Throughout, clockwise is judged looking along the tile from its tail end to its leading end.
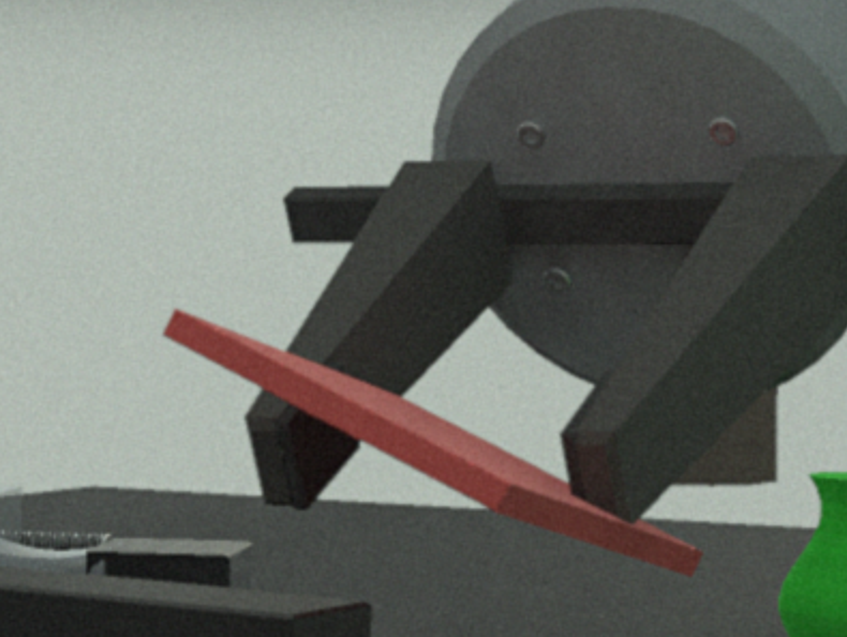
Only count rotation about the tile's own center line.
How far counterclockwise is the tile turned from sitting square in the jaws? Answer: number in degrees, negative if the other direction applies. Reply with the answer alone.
22
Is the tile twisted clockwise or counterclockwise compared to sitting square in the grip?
counterclockwise
